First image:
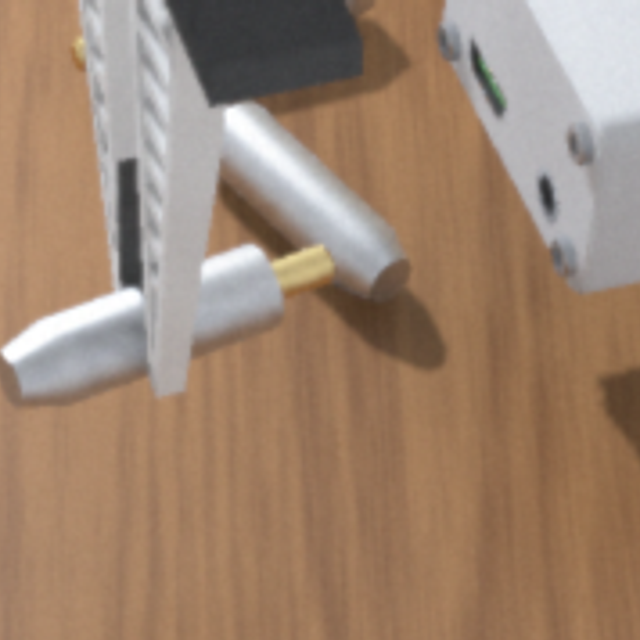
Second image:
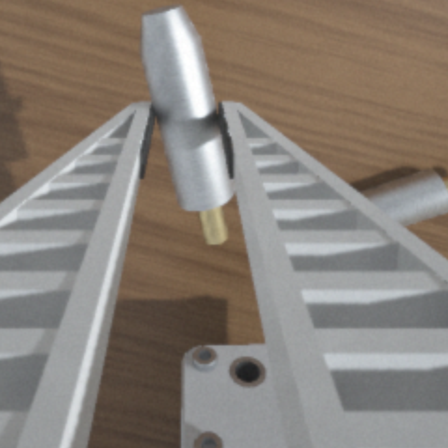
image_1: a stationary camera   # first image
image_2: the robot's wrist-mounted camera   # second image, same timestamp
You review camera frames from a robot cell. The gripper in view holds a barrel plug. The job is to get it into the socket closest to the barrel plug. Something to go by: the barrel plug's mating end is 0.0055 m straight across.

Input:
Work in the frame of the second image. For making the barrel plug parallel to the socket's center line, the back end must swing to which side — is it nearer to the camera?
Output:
no
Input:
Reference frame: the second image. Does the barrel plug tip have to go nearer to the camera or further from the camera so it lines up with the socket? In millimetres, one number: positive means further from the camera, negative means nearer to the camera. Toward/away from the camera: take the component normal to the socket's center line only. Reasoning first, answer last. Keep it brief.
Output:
The second image: tip at (216,240), socket at (247,371)
The first image: tip at (328,262), socket at (547,195)
Let g be the gap along the axis, d the offset away from the second image's camera, and s the offset to the right in the second image
s ≈ -6.6 mm
In the second image it looks 23.2 mm out along the axis: 0.71 g + 0.7 d + 0.02 s = 23.2
In the first image it looks 31.8 mm out along the axis: 0.95 g + 0.25 d + 0.21 s = 31.8
Solving: g = 35.7 mm, d = -2.9 mm
Answer: 2.9
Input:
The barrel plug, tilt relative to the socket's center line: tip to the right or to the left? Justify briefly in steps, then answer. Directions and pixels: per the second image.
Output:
Tip at (216,240)
50 mm back along its center line: (162,15)
If it were straight, that would be at (213,8)
The difference has a component of 50.5 px to the left
At about 5.12 px/mm, that's 50.5 / 5.12 = 9.9 mm
Its back end leans asin(9.9 / 50) = 11° that way, so its tip points to the right
Answer: right
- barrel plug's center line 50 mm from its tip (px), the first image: (15,377)
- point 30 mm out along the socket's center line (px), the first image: (351,235)
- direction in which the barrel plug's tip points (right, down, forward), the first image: [0.88, -0.36, 0.29]
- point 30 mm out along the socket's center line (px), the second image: (247,256)
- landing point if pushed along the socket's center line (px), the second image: (218,382)
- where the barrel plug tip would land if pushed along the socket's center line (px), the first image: (566,212)
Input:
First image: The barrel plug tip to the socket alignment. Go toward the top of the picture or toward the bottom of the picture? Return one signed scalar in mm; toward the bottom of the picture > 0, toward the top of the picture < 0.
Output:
-3.0
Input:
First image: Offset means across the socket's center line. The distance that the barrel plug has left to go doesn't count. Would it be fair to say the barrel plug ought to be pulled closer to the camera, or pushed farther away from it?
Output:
pushed
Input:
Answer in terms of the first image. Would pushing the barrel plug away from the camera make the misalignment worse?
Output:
No
